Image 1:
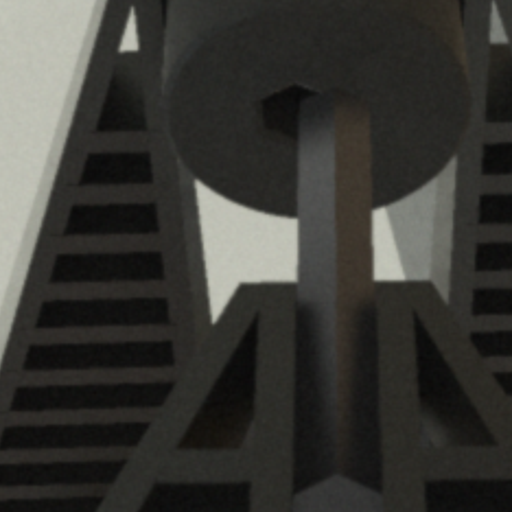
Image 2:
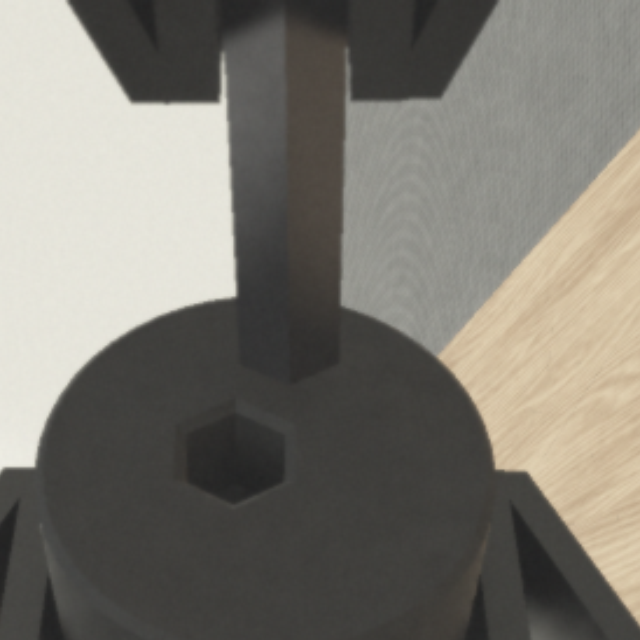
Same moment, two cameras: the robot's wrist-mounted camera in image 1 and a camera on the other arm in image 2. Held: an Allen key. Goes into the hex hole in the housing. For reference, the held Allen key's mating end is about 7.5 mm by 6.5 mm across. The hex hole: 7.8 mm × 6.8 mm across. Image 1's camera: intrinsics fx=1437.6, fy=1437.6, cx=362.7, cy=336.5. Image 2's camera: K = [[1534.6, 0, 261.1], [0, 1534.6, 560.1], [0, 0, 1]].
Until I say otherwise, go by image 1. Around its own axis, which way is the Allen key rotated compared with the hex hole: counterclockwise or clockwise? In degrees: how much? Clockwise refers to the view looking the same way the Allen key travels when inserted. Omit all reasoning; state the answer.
0 degrees

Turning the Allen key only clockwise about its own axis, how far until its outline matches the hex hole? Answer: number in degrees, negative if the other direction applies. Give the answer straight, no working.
0

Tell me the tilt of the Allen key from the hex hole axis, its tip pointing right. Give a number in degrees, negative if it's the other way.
1

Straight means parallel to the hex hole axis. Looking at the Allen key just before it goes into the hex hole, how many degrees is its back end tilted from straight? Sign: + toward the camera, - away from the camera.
+3°

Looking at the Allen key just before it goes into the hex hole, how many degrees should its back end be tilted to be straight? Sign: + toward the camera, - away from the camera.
-3°

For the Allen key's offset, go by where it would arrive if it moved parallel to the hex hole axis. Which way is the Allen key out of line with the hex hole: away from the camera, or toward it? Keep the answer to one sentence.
It is out of line toward the camera.

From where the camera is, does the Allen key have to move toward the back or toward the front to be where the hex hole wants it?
back
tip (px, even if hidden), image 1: (334, 113)
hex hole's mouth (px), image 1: (296, 116)
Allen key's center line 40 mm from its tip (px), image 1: (337, 463)
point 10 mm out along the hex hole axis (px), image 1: (298, 191)
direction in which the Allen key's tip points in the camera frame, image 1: [-0.02, -0.77, 0.64]
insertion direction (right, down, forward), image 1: [-0.04, -0.80, 0.60]
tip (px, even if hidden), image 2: (289, 348)
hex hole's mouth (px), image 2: (234, 451)
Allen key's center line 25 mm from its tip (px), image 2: (285, 15)
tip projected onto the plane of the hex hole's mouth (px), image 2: (288, 394)
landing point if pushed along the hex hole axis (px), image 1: (332, 78)
